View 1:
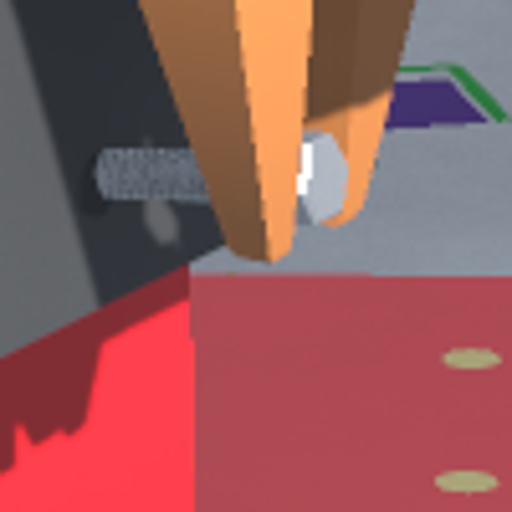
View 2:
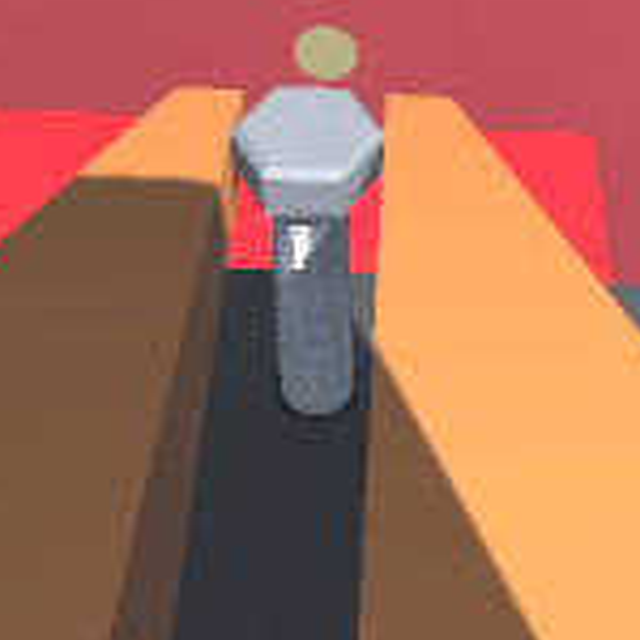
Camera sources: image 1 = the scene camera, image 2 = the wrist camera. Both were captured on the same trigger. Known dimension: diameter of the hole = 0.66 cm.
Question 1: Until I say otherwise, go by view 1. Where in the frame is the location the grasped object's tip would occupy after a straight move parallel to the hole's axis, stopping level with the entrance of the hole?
(95, 170)

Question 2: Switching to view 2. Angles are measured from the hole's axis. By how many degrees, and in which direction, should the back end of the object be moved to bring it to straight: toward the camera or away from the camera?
7°, away from the camera

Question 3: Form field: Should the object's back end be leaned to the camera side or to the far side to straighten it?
The back end should be leaned 7° to the far side.

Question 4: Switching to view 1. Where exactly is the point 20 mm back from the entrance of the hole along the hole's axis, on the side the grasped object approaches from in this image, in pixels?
(277, 216)

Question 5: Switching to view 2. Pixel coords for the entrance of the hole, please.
(315, 385)

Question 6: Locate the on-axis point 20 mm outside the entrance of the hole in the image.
(313, 158)

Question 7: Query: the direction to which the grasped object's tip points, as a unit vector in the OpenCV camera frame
[-0.01, 0.72, 0.70]

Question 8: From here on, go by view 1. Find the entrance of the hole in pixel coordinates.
(97, 185)

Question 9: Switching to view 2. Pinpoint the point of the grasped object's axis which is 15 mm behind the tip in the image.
(311, 237)

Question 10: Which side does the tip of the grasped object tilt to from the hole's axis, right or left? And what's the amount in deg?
1° right

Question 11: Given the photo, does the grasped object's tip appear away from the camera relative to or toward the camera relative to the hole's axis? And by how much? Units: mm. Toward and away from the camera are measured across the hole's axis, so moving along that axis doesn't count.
1.6 mm toward

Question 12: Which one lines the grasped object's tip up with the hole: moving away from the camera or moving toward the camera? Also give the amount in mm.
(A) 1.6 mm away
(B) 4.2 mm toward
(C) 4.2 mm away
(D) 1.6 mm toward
A

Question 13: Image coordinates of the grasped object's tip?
(317, 387)

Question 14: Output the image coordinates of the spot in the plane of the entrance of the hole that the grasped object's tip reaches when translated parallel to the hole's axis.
(317, 402)

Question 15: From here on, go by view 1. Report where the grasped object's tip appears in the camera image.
(108, 172)

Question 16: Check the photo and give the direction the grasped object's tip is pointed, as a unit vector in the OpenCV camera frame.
[-0.82, 0.03, 0.57]

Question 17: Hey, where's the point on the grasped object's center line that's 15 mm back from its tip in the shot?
(242, 176)

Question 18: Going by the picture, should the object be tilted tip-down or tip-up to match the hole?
tip-up

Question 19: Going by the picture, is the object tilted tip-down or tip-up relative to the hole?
tip-down
